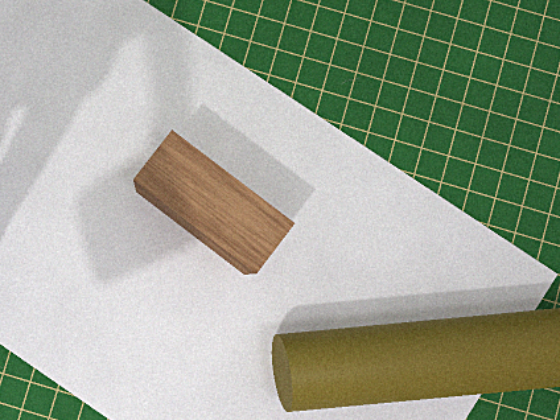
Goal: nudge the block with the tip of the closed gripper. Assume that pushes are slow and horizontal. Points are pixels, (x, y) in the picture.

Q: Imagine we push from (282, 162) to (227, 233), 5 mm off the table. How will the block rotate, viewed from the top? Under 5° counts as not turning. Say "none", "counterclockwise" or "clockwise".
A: clockwise
